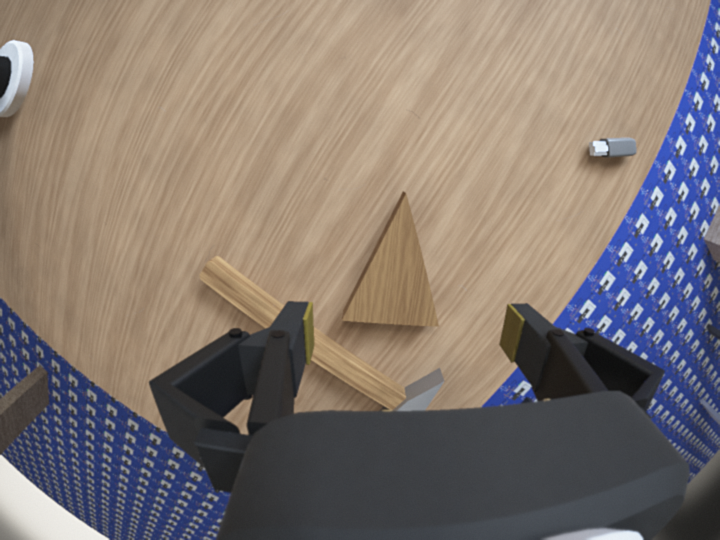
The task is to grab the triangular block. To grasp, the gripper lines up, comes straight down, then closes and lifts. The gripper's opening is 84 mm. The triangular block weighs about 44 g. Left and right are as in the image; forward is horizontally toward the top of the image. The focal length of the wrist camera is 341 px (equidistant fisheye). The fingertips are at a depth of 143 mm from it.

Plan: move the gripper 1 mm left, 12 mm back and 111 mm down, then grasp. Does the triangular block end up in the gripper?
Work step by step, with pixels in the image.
Open fingertips: (333, 268) and (444, 270)
Their height above the table: 15 mm
Way in: clear.
The fingers overlap it by 4 mm from their tips.
Width at the pads: 51 mm
Once gripped, the pads press on it about 20° from head-on.
Weight: about 44 g
Center of mass: (395, 279), 9 mm horizontally from the middle of where it's gripped
The pads can hold that.
Answer: Yes

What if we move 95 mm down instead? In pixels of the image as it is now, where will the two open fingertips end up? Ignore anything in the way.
(332, 259) and (452, 262)

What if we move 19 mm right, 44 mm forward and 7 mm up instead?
(358, 224) and (564, 233)

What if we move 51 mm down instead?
(325, 282) and (471, 284)

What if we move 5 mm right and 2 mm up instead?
(324, 326) and (514, 326)

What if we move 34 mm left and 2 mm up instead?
(238, 323) and (432, 328)

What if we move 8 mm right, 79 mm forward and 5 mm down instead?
(329, 130) and (533, 145)

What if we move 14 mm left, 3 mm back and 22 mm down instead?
(292, 308) and (461, 311)

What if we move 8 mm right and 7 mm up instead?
(331, 332) and (525, 331)
